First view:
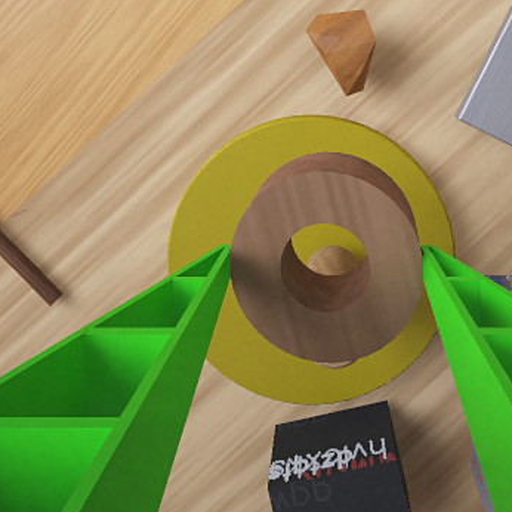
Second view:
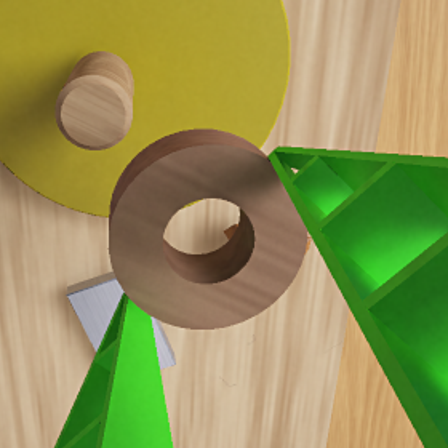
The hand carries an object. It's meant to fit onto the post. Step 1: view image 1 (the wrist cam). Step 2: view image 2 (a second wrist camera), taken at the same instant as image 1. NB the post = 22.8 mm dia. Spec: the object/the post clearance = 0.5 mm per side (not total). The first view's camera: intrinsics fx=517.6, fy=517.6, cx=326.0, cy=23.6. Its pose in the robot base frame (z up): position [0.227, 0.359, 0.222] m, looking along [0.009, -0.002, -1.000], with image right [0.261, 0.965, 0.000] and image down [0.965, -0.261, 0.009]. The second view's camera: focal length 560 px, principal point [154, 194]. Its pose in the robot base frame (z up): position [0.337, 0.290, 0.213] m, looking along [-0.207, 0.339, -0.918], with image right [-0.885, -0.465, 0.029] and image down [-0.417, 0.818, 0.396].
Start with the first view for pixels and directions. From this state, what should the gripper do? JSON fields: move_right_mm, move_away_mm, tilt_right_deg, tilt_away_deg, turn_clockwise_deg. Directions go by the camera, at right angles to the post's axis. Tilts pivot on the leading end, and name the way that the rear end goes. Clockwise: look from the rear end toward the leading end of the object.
{"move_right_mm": 0.5, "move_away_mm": 39.7, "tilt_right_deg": 5, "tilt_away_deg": -1, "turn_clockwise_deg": 0}
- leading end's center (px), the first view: [330, 236]
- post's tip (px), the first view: [334, 338]
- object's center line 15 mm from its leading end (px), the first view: [326, 261]
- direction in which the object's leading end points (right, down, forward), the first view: [0.09, -0.04, 1.00]
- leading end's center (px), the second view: [198, 216]
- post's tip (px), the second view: [93, 115]
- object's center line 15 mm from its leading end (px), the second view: [206, 237]
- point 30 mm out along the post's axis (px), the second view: [84, 148]
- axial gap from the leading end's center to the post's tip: 14.5 mm
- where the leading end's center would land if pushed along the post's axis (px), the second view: [194, 196]
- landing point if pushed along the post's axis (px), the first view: [330, 217]
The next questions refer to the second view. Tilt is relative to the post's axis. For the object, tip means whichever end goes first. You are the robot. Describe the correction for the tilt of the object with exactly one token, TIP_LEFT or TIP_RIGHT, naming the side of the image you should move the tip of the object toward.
TIP_RIGHT
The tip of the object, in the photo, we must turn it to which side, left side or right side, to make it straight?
right
